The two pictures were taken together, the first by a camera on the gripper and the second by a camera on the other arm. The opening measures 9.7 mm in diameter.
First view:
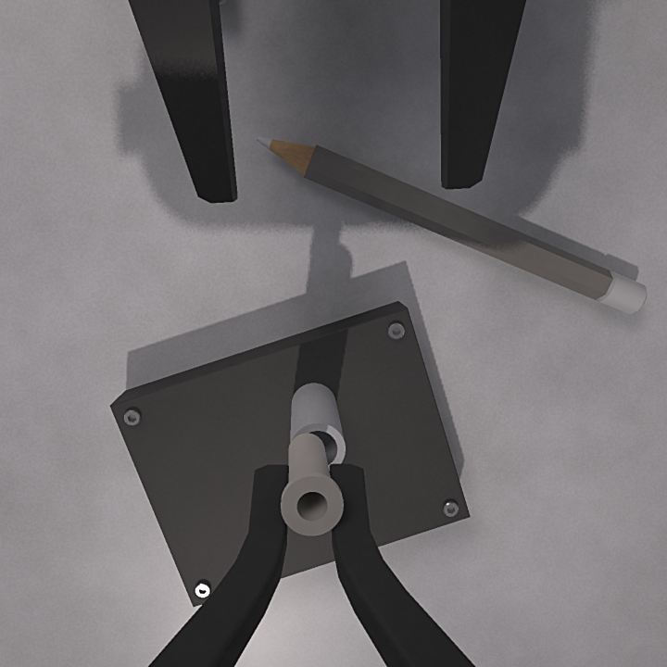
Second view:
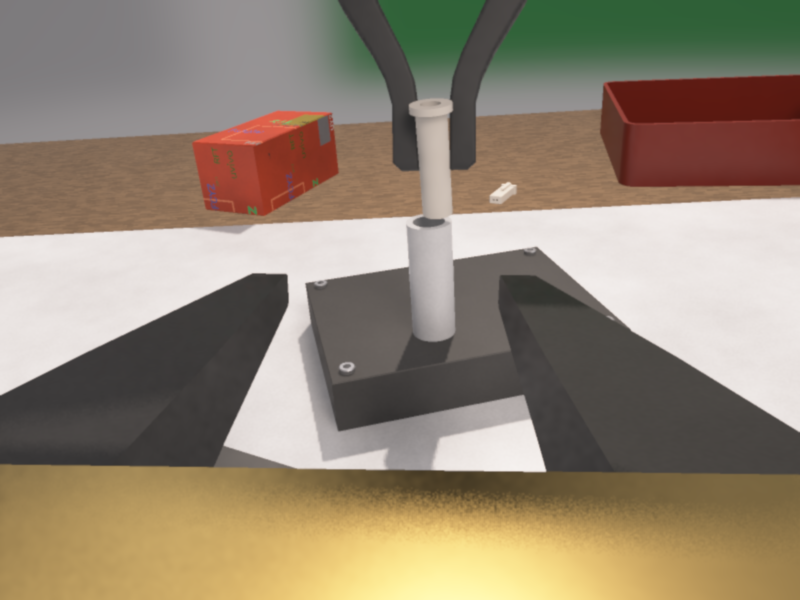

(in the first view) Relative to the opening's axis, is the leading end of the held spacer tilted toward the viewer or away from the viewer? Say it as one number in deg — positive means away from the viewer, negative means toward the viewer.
3
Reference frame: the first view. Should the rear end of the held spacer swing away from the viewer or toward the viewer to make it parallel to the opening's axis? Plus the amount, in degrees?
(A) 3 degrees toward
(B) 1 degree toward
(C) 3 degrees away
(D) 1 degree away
C
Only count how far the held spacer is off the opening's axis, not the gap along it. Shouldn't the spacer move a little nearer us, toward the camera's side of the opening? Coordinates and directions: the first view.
No
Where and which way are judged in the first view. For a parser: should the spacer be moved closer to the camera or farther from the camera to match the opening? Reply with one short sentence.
It should be moved farther from the camera.
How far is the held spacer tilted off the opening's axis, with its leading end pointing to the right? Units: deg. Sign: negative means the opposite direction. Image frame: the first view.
-1
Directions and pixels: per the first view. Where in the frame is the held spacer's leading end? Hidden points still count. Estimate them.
(306, 450)
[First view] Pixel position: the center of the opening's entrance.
(317, 449)
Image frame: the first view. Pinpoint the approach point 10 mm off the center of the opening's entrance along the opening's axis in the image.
(319, 465)
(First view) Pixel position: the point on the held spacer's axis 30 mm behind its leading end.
(311, 502)
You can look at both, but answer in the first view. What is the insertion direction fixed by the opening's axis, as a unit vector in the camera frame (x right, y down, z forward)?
[-0.05, -0.18, 0.98]
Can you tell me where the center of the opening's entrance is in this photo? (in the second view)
(428, 221)
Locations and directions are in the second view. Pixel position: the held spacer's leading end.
(437, 213)
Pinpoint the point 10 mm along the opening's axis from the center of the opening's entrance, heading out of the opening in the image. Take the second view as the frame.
(427, 188)
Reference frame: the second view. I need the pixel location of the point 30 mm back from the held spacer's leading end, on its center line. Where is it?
(430, 110)
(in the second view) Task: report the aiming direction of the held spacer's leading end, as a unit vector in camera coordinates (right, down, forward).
[0.09, 0.87, 0.49]
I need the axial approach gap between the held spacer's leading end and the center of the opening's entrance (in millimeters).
2.8 mm
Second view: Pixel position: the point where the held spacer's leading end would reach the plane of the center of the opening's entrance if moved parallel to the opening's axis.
(438, 222)
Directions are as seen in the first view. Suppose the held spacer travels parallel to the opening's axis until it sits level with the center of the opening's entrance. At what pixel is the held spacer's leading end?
(306, 446)
